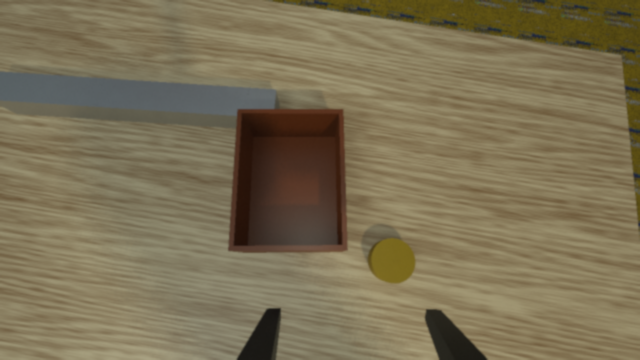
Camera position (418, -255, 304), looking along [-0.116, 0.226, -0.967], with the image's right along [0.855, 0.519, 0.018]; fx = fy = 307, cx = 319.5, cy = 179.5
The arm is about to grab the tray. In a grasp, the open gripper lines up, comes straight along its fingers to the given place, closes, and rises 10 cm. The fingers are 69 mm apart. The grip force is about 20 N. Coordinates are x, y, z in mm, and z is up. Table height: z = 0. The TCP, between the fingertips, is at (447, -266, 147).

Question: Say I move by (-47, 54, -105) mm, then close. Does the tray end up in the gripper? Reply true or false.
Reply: true

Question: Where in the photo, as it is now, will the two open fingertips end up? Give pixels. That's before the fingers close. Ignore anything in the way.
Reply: (281, 204) and (361, 205)

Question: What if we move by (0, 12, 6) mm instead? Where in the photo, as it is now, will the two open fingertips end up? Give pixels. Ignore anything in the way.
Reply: (293, 290) and (440, 291)

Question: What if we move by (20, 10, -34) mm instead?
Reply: (324, 305) and (442, 306)

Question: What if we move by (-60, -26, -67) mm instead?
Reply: (197, 283) and (297, 284)

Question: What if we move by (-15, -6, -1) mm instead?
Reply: (249, 305) and (392, 306)

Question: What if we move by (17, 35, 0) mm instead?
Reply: (348, 266) and (486, 267)

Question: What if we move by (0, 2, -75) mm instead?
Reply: (293, 292) and (389, 293)

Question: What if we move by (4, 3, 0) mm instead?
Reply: (292, 311) and (436, 312)

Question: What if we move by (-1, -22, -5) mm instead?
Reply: (255, 352) and (400, 353)
